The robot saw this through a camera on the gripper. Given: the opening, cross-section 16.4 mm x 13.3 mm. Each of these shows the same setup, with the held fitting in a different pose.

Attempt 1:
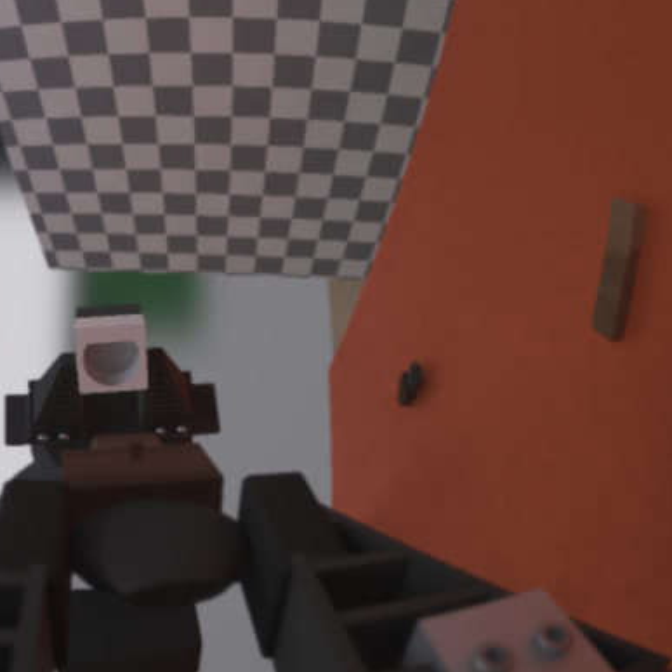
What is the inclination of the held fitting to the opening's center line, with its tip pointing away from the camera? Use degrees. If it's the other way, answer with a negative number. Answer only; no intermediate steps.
+7.6

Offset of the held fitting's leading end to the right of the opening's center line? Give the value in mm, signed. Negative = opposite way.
+1.4

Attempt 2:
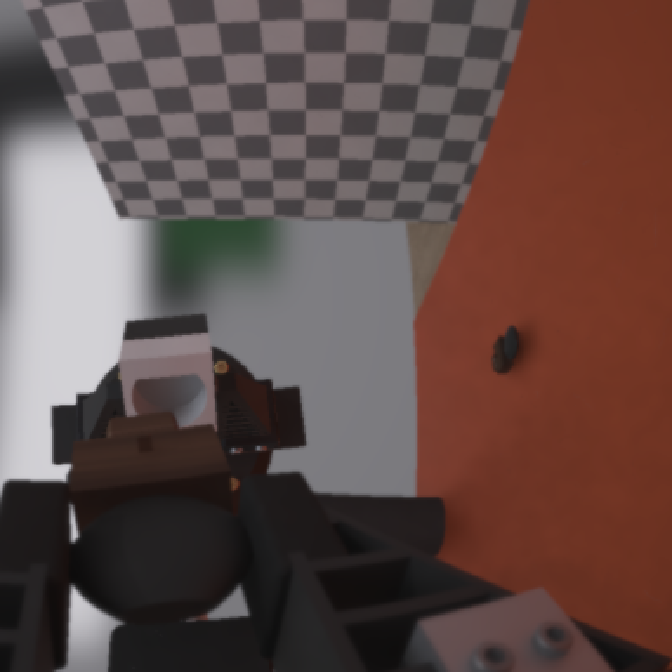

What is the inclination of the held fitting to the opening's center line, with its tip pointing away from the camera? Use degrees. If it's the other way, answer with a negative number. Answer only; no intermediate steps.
+5.7

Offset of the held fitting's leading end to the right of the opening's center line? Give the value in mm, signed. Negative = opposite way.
-5.1

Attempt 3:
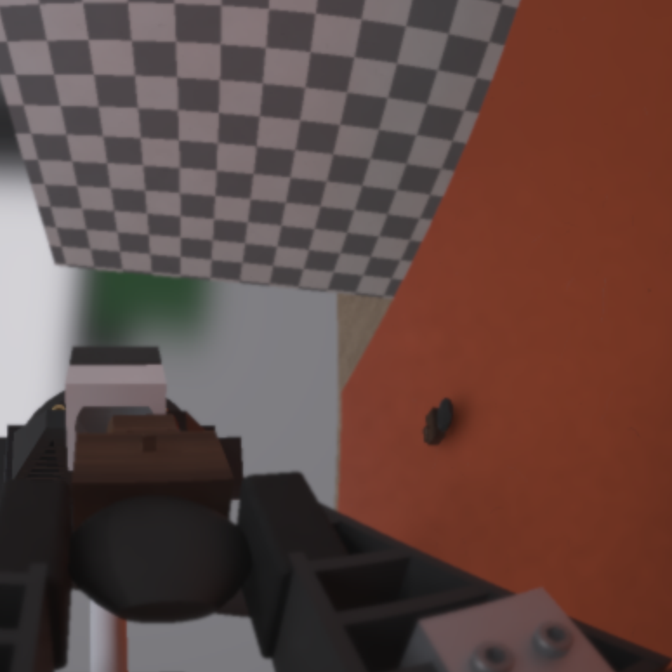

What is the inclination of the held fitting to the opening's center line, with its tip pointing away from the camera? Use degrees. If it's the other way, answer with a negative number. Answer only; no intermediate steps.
-0.1

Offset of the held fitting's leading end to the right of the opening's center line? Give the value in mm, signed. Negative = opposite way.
+5.3

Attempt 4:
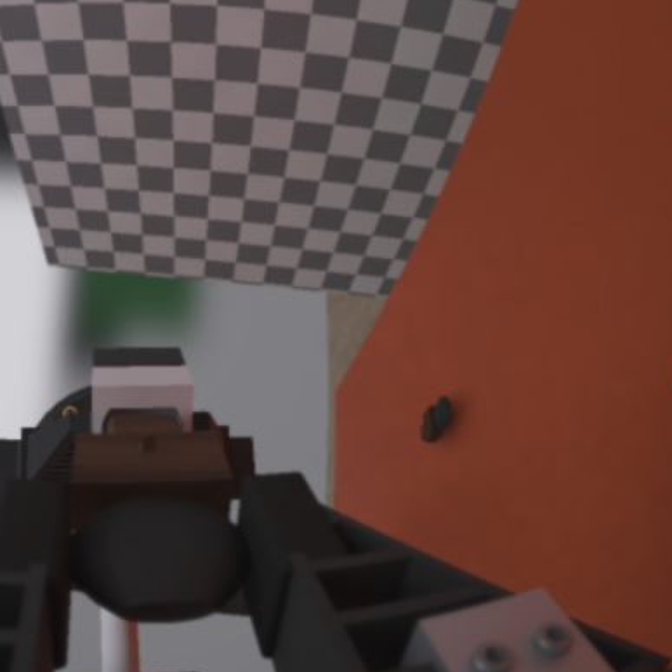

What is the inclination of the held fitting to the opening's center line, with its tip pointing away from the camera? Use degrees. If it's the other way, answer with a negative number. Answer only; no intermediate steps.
0.0

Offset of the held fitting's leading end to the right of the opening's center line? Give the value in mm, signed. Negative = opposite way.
0.0

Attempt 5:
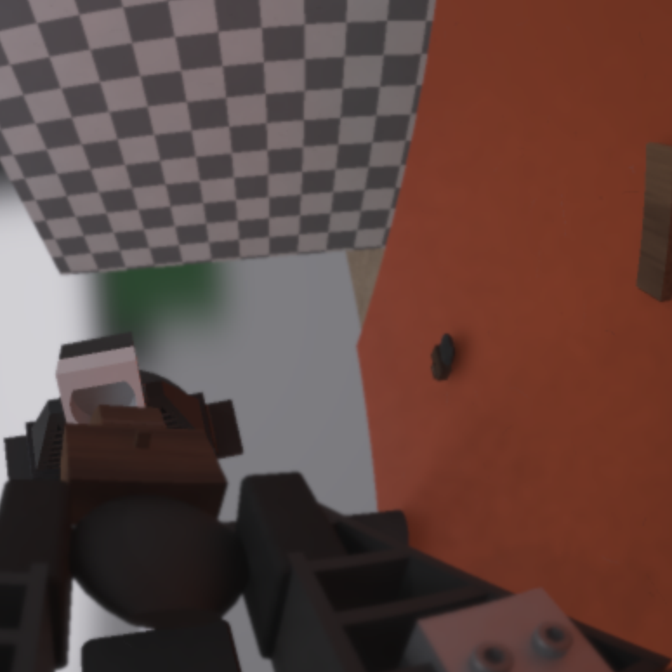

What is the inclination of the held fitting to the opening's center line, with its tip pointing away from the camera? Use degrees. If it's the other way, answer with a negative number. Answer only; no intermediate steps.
-4.2

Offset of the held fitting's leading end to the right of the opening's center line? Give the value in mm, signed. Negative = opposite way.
+4.7

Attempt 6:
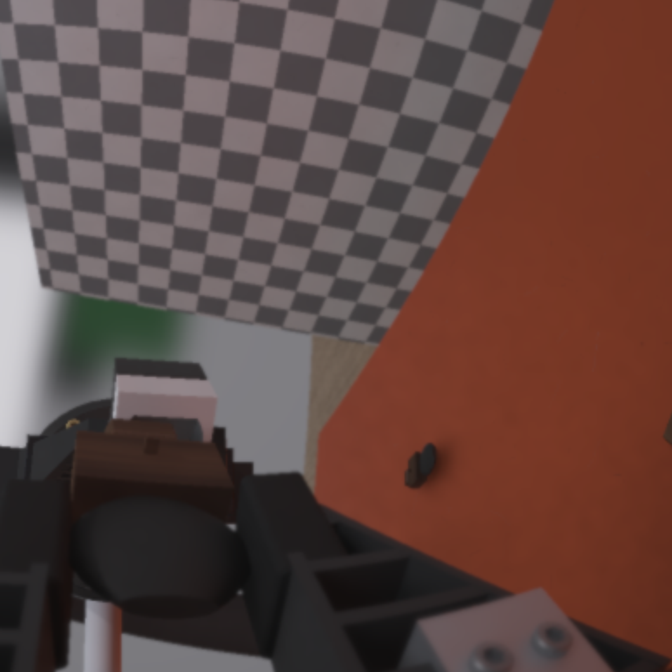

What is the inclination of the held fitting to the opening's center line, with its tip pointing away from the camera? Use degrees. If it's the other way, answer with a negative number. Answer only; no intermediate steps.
-0.4

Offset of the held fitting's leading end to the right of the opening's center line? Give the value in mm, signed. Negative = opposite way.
-4.6

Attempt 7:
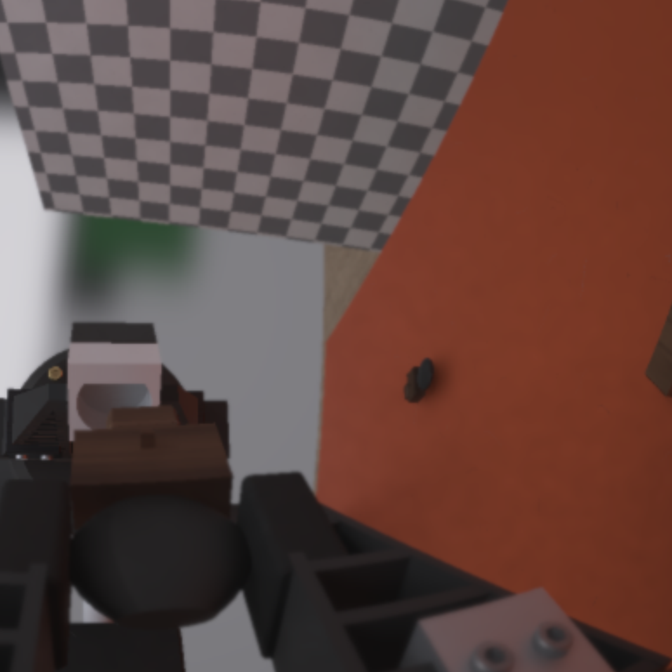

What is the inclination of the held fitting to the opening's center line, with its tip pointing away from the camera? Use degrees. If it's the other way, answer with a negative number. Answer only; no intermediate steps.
+2.3

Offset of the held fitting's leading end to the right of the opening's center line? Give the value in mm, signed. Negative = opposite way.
+5.5

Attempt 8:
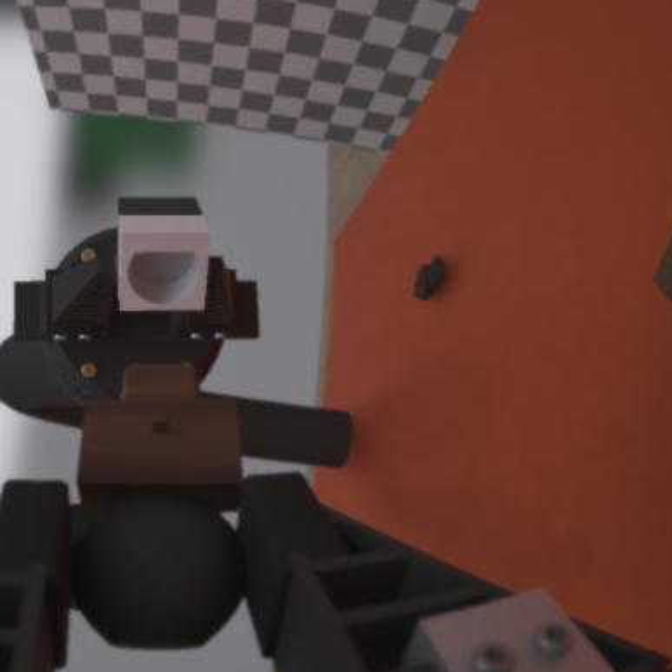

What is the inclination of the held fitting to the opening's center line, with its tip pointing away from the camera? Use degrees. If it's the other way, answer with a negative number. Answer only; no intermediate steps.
-8.9

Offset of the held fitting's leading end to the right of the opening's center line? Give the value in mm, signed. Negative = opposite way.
-4.3
